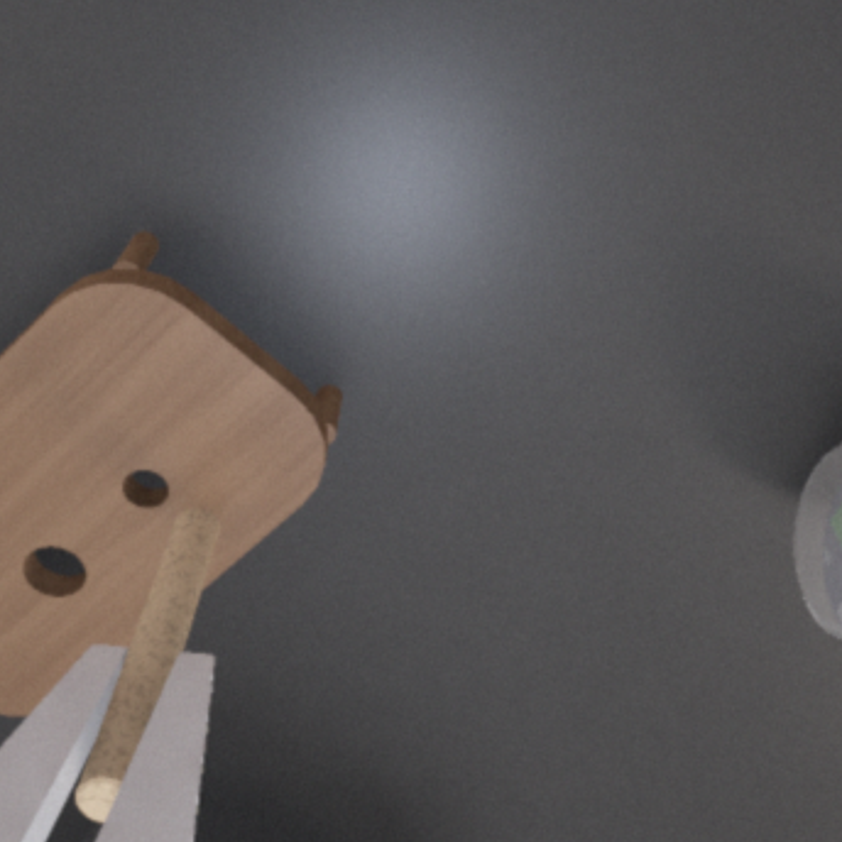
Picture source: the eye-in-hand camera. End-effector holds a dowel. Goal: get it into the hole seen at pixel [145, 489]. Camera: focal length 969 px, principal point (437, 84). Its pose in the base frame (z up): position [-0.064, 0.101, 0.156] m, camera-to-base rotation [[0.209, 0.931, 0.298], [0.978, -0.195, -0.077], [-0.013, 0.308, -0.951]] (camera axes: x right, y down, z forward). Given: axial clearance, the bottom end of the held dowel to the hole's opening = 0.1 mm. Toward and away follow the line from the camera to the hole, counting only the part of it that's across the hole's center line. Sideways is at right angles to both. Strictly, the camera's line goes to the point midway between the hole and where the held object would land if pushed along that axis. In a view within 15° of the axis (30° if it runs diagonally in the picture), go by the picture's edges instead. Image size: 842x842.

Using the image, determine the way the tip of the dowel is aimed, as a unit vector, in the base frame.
[0.00, 0.00, -1.00]

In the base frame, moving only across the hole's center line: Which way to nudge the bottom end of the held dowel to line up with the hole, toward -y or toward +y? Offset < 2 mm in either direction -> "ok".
-y

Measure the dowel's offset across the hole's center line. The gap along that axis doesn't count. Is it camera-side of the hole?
No.

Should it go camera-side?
Yes.

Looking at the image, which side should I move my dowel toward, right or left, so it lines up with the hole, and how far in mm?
Left, 10.9 mm

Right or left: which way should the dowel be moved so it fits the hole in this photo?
left

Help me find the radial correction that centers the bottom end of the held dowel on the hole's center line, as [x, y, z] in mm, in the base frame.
[-9.0, -7.1, 0.0]
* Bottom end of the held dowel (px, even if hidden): (198, 524)
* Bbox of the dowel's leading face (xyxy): [178, 508, 218, 539]
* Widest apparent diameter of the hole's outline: 48 px
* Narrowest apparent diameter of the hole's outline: 38 px
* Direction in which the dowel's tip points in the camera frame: [0.01, -0.31, 0.95]
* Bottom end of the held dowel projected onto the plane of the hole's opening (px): (198, 523)
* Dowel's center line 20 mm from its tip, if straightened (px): (167, 616)
